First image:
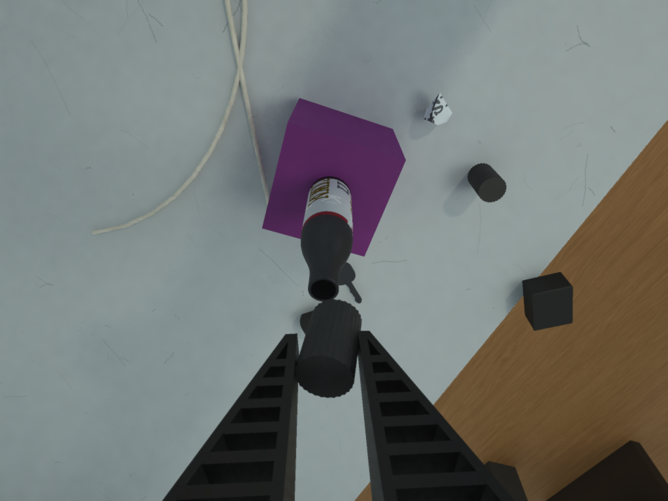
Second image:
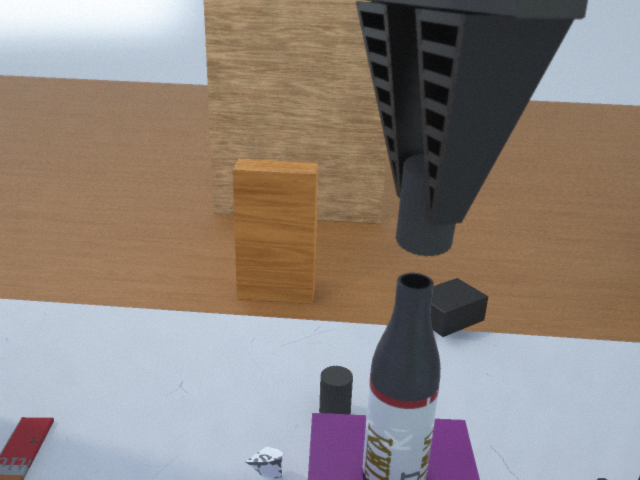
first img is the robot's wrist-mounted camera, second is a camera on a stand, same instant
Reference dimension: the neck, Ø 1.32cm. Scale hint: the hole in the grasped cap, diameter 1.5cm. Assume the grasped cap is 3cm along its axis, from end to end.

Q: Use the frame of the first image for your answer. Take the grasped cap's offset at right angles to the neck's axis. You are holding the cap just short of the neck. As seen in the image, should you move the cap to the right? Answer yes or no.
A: No

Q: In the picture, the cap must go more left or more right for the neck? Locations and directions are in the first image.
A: More left

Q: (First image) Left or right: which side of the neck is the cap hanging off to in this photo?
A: right

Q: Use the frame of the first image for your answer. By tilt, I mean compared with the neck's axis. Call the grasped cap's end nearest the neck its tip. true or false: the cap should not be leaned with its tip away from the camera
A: true

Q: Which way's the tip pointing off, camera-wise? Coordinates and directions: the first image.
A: Away from the camera.

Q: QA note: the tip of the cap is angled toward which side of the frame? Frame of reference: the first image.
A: Right

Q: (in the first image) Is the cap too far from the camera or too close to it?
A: Too far from the camera, by 4.2 mm.
